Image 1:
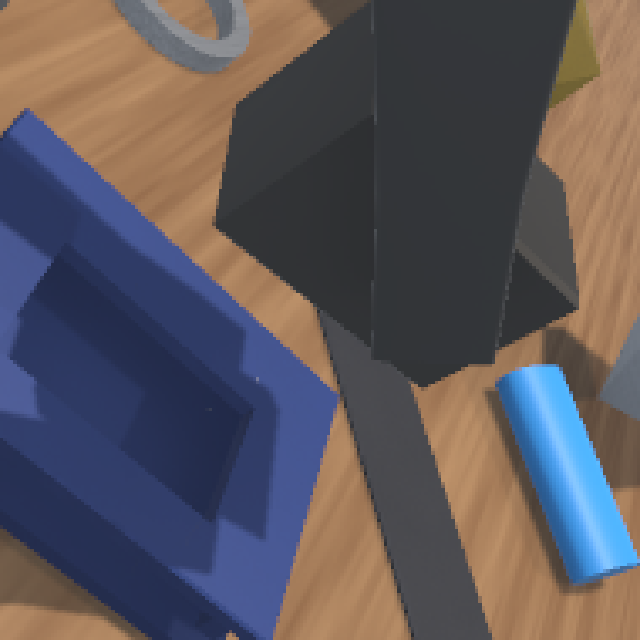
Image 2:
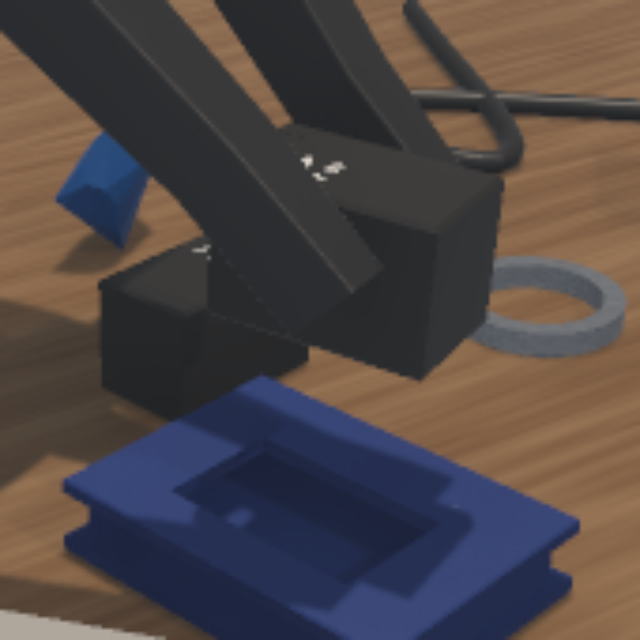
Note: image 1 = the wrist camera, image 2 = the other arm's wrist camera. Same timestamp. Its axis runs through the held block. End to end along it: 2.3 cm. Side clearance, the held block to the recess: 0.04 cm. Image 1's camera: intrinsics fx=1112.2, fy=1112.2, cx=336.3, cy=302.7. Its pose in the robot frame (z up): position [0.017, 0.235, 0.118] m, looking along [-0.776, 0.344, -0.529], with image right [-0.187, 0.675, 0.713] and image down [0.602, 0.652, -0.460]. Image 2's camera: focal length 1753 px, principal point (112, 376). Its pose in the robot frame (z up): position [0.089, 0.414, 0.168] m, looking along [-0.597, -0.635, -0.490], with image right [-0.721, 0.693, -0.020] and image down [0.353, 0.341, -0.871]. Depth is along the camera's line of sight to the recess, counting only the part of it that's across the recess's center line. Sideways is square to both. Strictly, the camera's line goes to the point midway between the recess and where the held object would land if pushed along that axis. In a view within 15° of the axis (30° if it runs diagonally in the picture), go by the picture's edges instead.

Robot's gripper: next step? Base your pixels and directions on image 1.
Turn the held block 12° clockwise, as seen from its back end. Move the held block 6 mm toward the camera. Then guide it straight in.

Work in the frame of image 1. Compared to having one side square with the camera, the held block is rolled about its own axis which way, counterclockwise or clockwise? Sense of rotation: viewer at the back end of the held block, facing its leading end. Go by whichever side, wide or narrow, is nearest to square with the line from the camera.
counterclockwise
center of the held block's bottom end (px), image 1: (325, 251)
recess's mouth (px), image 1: (137, 380)
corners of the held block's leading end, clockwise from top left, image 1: (235, 115), (414, 270), (414, 383), (214, 227)
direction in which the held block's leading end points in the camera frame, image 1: [-0.74, 0.44, 0.51]
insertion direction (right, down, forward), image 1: [-0.71, 0.46, 0.53]
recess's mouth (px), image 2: (303, 506)
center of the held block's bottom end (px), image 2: (345, 319)
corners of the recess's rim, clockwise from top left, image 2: (170, 490), (264, 437), (440, 523), (347, 585)
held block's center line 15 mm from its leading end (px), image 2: (353, 225)
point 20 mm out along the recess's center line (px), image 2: (307, 391)
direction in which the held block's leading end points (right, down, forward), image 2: [-0.01, 0.86, 0.51]
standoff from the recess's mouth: 30 mm
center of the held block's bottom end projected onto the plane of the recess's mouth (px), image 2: (336, 497)
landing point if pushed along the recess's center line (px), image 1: (162, 363)
